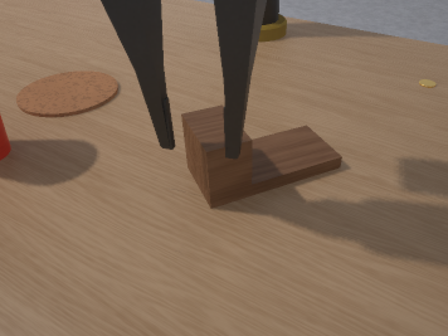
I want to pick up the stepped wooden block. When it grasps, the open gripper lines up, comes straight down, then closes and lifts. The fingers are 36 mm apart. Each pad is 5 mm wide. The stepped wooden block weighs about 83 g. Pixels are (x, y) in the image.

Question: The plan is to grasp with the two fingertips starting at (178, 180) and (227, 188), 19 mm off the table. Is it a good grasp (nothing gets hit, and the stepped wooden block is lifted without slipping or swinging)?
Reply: No.
